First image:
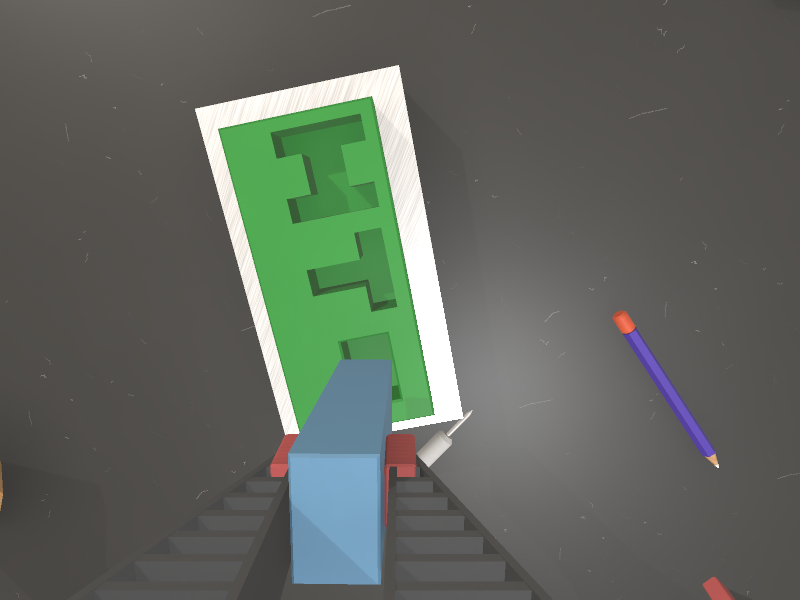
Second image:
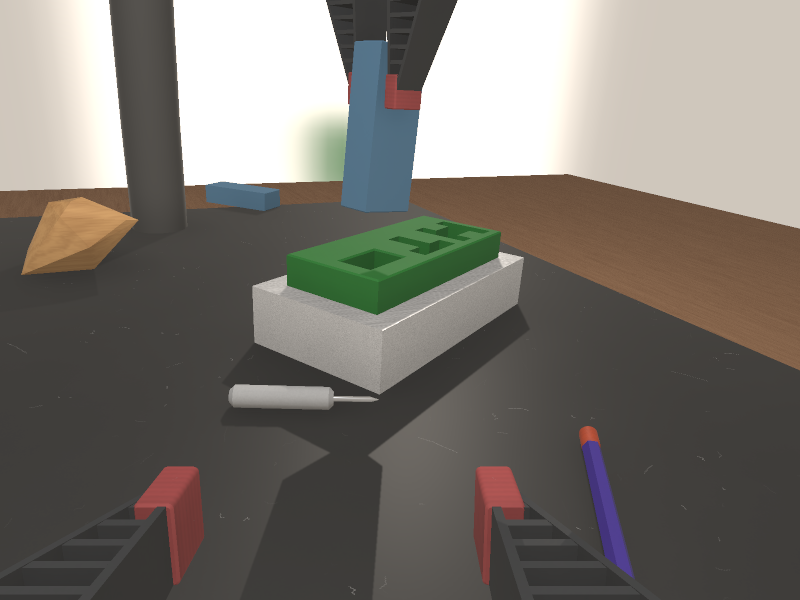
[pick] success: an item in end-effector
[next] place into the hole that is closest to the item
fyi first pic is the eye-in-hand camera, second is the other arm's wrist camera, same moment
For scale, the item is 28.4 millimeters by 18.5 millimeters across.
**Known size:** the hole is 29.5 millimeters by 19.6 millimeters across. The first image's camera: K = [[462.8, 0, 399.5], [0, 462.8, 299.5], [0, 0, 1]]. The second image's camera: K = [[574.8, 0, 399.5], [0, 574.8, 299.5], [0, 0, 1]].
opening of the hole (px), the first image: [371, 371]
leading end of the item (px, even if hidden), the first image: [366, 397]
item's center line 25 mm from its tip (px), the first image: [359, 424]
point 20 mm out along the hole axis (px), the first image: [367, 391]
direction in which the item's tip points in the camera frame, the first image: [0.01, -0.13, 0.99]
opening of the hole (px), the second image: [372, 258]
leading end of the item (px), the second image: [374, 209]
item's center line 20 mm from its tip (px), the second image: [378, 168]
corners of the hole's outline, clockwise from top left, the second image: [339, 260], [374, 249], [404, 256], [370, 269]
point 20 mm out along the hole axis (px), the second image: [374, 220]
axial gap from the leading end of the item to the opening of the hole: 0.0256 m
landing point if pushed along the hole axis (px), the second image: [372, 258]
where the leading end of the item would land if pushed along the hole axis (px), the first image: [370, 371]
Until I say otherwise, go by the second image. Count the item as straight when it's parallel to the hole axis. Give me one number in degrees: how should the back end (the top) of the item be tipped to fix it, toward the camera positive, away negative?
+4°
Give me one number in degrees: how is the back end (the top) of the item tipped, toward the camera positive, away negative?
-4°
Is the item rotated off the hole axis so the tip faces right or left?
left
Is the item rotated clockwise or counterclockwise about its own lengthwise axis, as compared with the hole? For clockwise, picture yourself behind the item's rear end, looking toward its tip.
clockwise
